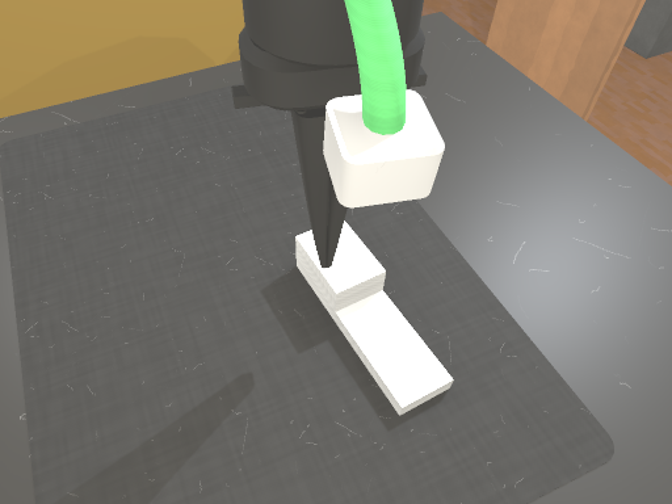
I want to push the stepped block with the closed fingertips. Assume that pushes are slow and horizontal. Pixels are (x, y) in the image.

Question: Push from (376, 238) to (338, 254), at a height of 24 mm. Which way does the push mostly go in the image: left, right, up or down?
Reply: left

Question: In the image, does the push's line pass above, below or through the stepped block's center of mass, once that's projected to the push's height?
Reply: Above it

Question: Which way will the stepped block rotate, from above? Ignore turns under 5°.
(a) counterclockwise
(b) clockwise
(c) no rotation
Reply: a
